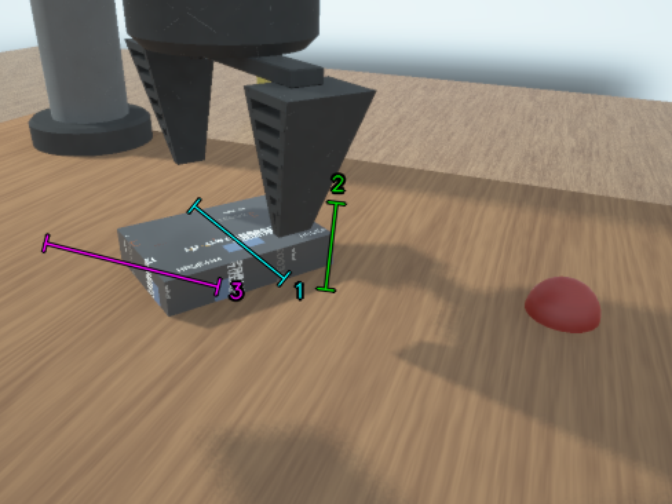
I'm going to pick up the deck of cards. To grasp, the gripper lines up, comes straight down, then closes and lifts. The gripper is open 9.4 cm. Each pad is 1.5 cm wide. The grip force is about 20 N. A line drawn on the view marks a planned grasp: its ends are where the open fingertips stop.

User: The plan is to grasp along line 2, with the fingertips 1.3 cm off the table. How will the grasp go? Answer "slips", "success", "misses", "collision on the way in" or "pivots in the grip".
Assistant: slips
